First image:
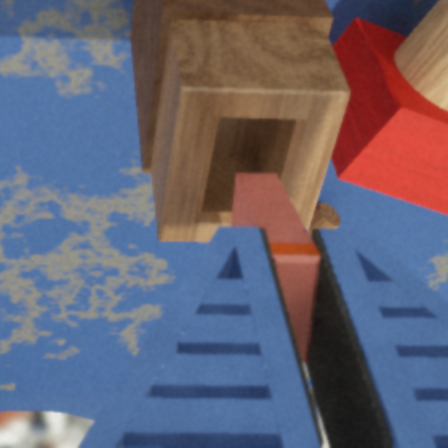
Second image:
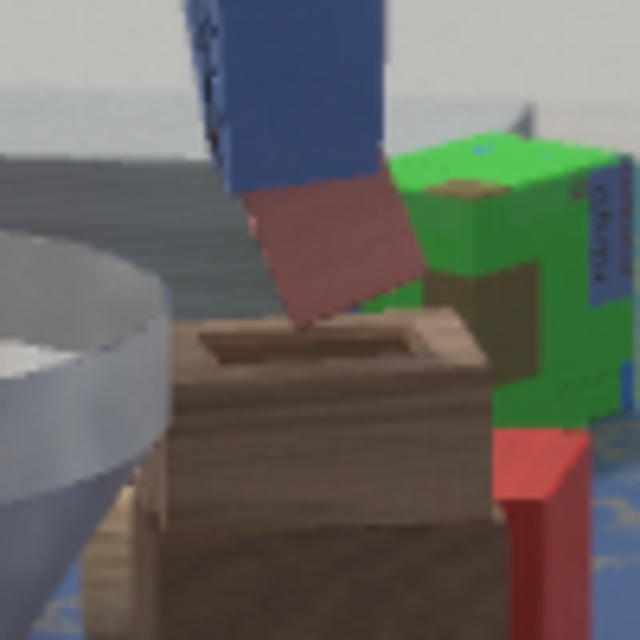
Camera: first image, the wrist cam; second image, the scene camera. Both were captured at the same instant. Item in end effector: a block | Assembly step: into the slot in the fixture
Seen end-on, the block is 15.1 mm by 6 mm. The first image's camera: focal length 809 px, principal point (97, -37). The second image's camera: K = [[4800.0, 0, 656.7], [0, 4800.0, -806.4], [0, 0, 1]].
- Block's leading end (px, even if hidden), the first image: (250, 217)
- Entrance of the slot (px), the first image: (248, 173)
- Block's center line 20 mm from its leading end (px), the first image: (286, 302)
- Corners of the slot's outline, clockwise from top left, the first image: (220, 122), (298, 125), (273, 219), (201, 217)
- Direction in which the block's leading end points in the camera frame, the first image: [-0.04, -0.22, 0.97]
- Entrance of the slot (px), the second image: (314, 343)
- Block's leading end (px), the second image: (359, 298)
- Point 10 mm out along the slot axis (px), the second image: (314, 247)
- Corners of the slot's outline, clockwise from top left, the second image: (209, 335), (403, 324), (420, 351), (222, 362)
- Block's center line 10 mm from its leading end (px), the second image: (325, 210)
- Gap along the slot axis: 0.0043 m
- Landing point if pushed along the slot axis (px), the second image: (360, 339)
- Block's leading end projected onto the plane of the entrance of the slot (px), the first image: (245, 195)
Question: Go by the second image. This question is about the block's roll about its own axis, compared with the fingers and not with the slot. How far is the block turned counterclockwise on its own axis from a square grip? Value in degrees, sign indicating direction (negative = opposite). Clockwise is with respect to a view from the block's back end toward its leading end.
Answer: 0
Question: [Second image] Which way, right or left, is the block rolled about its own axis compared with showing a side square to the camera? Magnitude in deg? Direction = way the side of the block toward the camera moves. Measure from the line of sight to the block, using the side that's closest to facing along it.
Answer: Right, 3°
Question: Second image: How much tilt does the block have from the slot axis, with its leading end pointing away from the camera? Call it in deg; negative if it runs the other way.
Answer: 3
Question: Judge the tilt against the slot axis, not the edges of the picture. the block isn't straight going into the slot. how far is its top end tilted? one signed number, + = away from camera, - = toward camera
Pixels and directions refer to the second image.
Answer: -3°
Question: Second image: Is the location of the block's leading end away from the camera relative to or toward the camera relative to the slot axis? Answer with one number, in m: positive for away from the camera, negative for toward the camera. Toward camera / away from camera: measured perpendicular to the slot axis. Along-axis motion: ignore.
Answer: 0.0011
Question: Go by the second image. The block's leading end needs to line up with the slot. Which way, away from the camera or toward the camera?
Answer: Toward
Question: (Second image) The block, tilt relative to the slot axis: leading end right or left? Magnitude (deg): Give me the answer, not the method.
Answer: Right, 20°
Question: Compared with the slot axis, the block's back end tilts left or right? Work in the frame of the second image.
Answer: Left
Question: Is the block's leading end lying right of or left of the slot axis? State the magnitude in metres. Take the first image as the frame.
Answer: Left, 0.0011 m
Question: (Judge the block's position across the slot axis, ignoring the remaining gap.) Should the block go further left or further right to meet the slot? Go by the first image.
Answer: right
